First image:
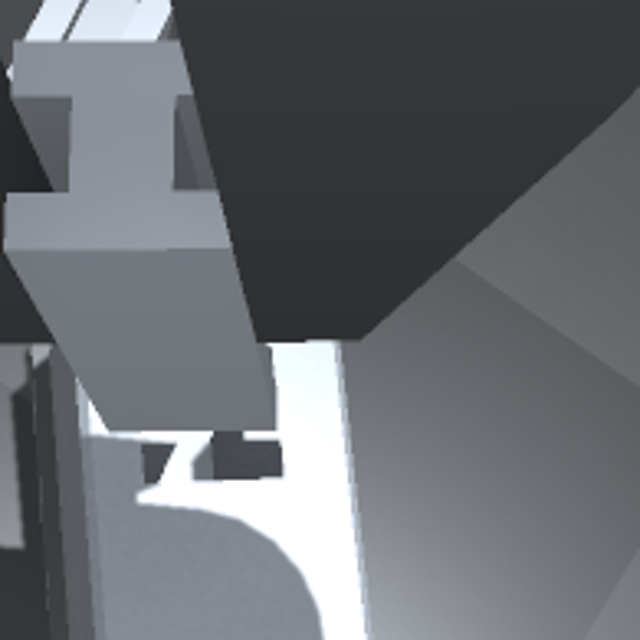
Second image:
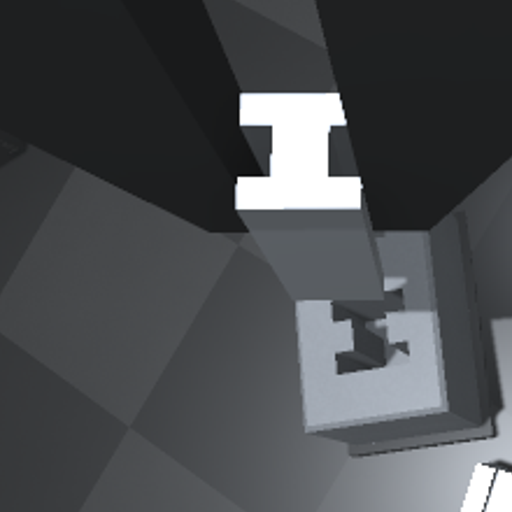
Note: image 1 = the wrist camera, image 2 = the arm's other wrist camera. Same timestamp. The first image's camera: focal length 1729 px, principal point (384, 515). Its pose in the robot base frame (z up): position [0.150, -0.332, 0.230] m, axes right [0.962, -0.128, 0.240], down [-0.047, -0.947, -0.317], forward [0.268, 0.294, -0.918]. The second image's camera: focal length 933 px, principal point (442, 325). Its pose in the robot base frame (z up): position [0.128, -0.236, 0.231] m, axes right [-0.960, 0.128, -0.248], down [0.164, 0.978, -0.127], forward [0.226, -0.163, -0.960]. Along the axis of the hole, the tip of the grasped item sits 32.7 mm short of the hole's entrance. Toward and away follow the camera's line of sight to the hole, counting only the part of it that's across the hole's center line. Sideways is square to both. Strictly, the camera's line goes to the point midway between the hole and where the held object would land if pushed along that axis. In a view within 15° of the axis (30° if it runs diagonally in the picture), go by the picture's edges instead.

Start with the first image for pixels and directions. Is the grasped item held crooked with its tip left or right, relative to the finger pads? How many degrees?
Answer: 0 deg
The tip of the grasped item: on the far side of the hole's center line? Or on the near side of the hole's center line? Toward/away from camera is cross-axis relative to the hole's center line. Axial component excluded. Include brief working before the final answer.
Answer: The first image: tip at (194, 351), hole at (209, 413)
The second image: tip at (339, 256), hole at (369, 331)
Let g be the gap along the axis, d the offset away from the first image's camera, and s the offset to the right in the first image
s ≈ -3.8 mm
In the first image it looks 4.1 mm out along the axis: 0.33 g + 0.94 d + 0.03 s = 4.1
In the second image it looks 10.2 mm out along the axis: 0.38 g - 0.15 d + 0.91 s = 10.2
Solving: g = 33.1 mm, d = -7.1 mm
So: Near side
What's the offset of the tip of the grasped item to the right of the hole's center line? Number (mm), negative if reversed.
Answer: -3.8
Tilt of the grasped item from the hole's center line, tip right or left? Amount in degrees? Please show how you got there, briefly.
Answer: Tip at (194, 351)
30 mm back along its center line: (145, 211)
If it were straight, that would be at (257, 209)
The difference has a component of 99.4 px left
At about 14.66 px/mm, that's 99.4 / 14.66 = 6.8 mm
Its tail end leans asin(6.8 / 30) = 13° that way, so its tip points right
So: Right, 13 deg
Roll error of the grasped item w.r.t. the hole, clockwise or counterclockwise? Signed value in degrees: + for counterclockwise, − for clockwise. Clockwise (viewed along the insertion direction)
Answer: -6
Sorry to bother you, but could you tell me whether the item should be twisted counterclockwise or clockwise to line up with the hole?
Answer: Counterclockwise
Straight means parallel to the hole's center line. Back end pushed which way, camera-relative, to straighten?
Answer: Away from the camera.
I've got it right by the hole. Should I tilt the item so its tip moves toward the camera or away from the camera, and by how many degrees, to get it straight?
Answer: Tip toward the camera, 7°
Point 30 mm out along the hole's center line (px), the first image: (261, 313)
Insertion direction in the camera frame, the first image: [-0.25, 0.24, 0.94]
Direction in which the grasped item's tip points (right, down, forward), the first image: [0.00, 0.23, 0.97]
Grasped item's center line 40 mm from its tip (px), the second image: (301, 152)
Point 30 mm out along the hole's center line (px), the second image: (308, 294)
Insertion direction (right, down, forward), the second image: [0.26, 0.20, 0.94]
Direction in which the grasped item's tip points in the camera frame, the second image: [0.00, 0.23, 0.97]
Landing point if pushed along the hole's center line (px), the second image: (401, 303)
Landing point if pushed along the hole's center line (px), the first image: (147, 455)
